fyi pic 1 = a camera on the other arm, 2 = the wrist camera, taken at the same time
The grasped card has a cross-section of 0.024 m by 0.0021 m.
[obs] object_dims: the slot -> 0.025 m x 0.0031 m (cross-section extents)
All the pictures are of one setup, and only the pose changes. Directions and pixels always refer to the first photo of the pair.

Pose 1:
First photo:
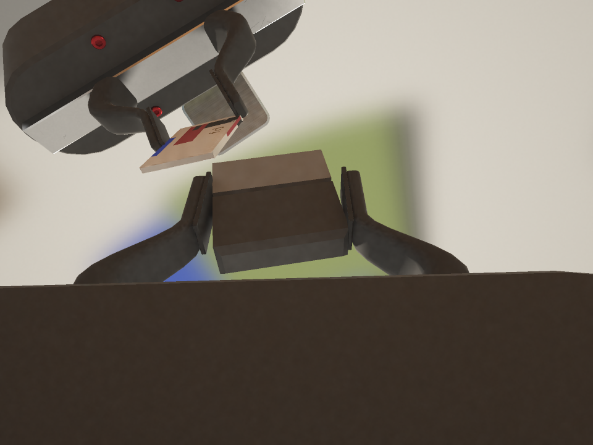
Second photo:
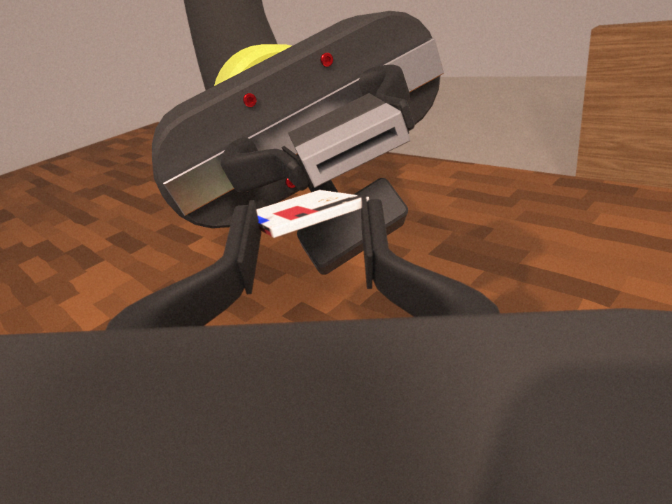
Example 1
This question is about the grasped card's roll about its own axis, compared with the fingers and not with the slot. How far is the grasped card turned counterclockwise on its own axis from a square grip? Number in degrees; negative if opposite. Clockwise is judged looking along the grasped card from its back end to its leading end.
+12
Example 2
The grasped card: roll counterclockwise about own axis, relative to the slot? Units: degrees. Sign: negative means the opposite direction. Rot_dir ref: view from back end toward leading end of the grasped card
-13
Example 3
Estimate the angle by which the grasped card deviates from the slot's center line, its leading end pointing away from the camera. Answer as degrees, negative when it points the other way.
-8
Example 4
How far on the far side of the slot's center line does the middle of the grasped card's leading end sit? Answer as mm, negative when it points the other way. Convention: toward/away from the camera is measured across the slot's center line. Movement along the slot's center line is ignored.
-0.1

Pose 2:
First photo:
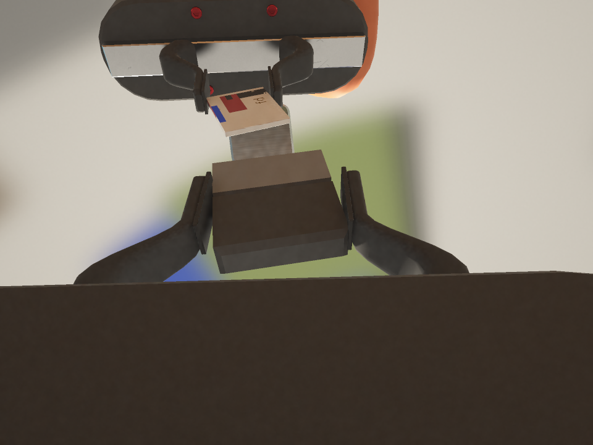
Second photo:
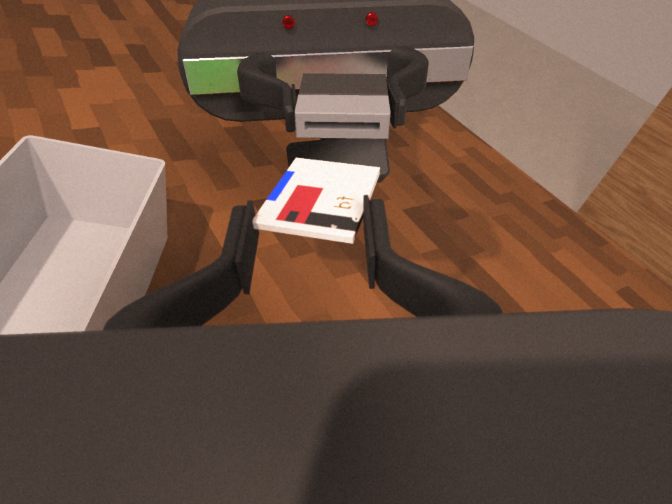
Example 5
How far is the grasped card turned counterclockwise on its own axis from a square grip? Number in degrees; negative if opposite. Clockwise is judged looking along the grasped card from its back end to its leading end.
-2
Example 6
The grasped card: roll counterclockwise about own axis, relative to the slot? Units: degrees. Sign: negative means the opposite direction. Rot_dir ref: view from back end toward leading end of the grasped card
+1
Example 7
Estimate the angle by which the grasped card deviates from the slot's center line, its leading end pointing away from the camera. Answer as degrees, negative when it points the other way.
-2
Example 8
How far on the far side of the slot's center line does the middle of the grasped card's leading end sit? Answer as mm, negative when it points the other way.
+3.6
